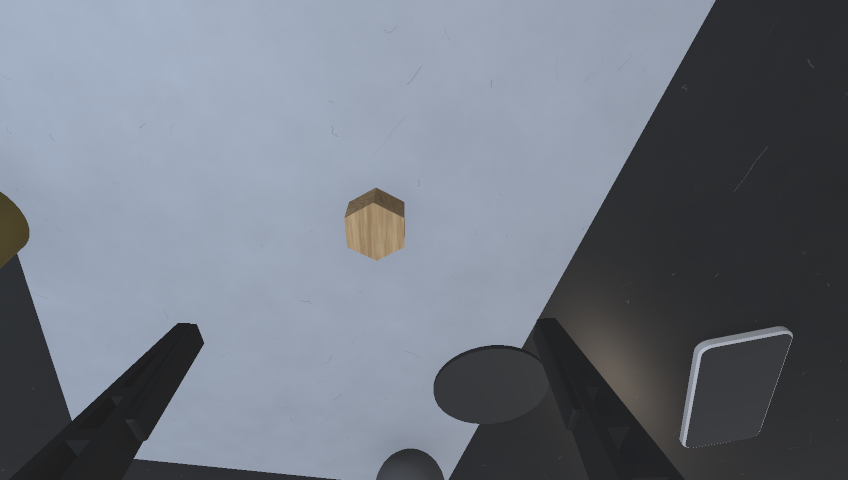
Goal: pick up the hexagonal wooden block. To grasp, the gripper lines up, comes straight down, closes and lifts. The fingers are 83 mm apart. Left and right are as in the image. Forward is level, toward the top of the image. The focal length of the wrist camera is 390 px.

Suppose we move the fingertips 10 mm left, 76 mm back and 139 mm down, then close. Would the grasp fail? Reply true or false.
true

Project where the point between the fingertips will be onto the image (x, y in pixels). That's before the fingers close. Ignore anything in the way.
[380, 262]

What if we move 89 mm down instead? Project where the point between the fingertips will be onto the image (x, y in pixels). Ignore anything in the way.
[387, 185]

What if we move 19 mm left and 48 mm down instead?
[329, 233]

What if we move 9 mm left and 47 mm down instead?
[356, 234]
